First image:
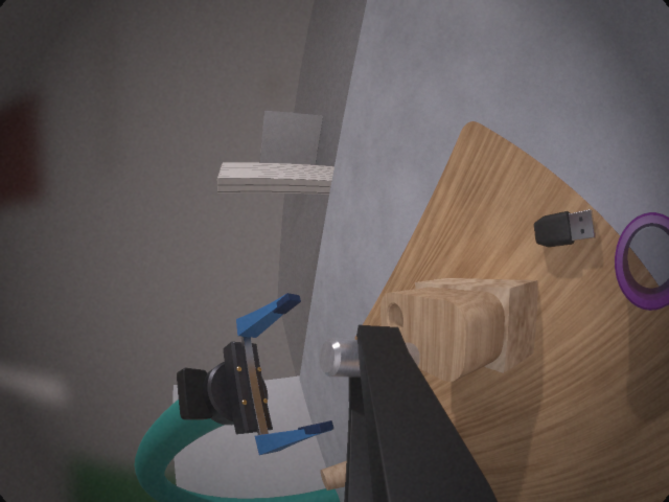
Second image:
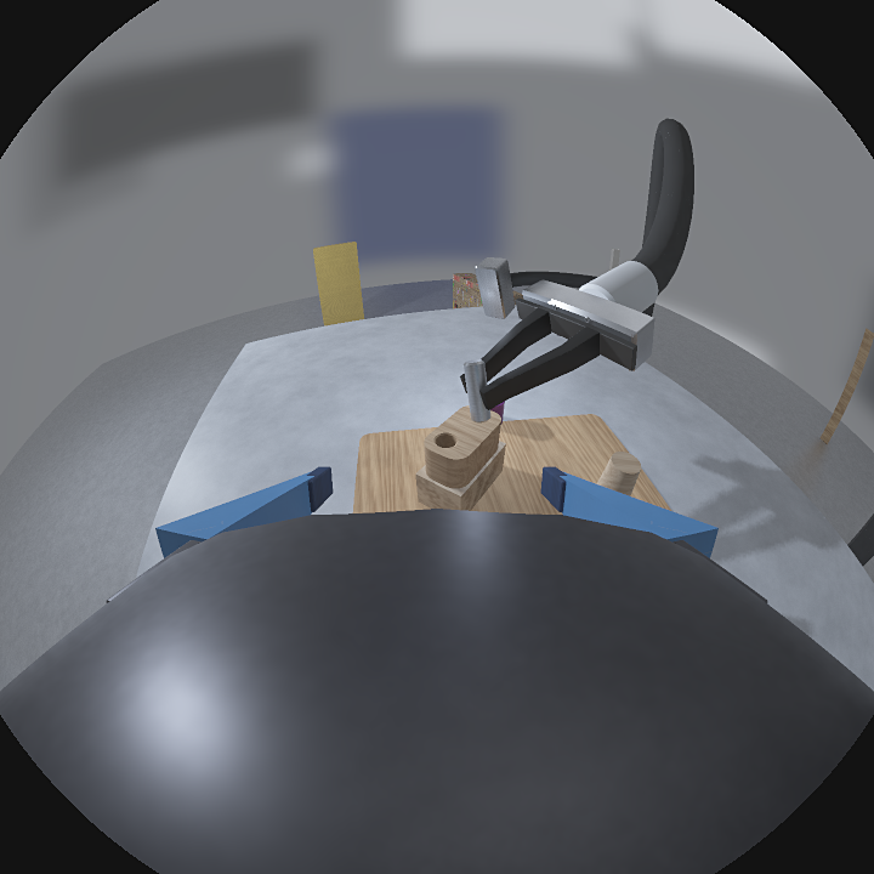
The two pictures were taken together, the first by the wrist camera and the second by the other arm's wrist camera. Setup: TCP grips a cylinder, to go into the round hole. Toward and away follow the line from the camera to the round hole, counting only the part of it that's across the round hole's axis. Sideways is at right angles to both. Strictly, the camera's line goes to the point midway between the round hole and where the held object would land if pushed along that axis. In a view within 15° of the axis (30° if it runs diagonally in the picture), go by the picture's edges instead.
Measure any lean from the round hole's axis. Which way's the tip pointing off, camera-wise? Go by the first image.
Away from the camera.
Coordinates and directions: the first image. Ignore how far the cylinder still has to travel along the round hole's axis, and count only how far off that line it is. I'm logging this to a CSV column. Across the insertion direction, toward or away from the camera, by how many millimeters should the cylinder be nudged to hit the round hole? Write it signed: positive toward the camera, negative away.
-18.6
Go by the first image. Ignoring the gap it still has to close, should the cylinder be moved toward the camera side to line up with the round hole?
No
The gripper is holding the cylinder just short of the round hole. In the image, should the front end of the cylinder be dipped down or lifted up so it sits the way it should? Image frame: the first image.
up
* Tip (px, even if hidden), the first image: [410, 358]
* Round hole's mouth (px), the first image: [394, 318]
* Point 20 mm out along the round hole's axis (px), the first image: [360, 323]
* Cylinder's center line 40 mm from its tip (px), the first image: [332, 357]
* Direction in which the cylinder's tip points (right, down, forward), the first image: [0.86, 0.24, 0.44]
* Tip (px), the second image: [481, 419]
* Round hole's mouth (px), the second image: [445, 440]
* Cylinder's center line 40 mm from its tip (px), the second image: [474, 364]
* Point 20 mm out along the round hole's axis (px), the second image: [445, 416]
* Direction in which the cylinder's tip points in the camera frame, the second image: [0.16, 0.91, 0.37]
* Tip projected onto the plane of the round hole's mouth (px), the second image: [480, 428]
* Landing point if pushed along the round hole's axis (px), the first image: [423, 354]
